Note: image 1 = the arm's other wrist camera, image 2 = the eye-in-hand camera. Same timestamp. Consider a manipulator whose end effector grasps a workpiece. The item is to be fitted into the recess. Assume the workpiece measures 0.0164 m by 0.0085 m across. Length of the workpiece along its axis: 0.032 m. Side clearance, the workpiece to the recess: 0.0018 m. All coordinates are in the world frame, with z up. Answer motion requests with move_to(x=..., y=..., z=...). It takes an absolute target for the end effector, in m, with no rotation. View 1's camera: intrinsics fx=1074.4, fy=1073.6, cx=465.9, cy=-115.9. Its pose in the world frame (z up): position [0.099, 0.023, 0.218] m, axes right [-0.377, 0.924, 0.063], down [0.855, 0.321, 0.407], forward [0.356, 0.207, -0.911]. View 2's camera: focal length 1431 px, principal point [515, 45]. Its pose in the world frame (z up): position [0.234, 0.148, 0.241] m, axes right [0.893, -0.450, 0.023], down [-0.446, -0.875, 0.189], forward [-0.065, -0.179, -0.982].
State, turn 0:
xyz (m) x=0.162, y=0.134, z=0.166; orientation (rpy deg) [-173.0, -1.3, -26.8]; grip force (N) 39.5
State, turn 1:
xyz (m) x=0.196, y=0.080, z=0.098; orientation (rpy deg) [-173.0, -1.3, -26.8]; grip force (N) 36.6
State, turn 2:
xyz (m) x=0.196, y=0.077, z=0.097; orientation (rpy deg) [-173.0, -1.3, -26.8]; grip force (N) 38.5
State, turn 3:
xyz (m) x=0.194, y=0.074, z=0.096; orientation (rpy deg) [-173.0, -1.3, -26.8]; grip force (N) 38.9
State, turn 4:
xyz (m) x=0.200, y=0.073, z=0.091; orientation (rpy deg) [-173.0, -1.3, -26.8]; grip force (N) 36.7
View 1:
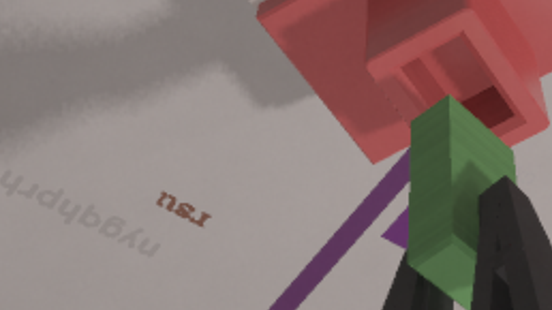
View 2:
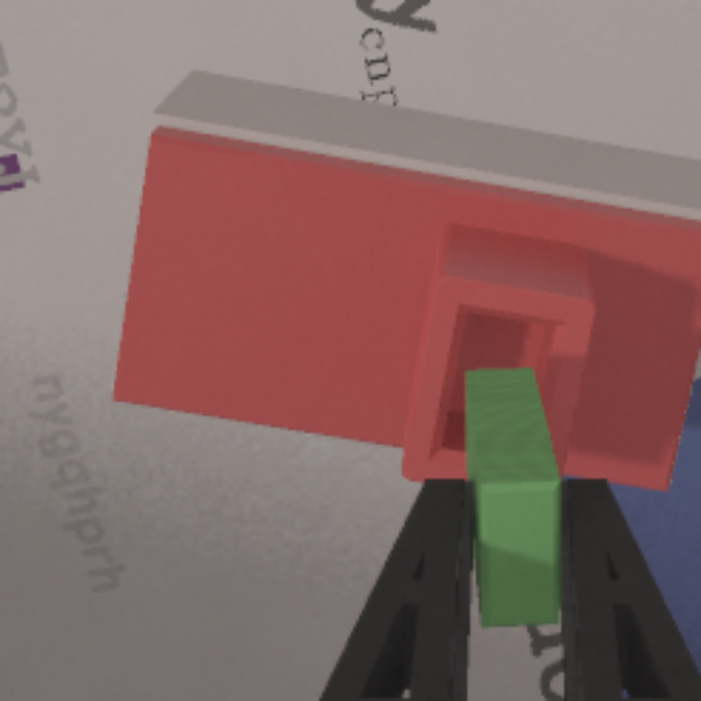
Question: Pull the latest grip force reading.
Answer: 36.7 N
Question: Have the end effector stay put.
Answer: move_to(x=0.200, y=0.073, z=0.091)
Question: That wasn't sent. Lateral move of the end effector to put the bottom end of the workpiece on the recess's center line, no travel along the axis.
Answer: move_to(x=0.200, y=0.073, z=0.091)
